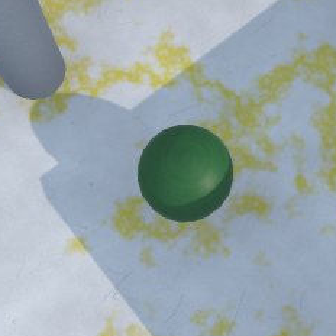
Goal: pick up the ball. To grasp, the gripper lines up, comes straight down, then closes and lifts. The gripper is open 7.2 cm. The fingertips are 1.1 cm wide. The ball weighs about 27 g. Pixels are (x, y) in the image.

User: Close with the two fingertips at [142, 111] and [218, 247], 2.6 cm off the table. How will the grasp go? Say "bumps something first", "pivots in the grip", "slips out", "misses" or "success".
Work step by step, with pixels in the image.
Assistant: Way in: clear.
The fingers overlap it by 1.8 cm from their tips.
Width at the pads: 4.2 cm
Once gripped, the pads press on it about 10° from head-on.
Weight: about 27 g
Center of mass: [185, 174], 0.4 cm horizontally from the middle of where it's gripped
The pads can hold that.
Answer: success
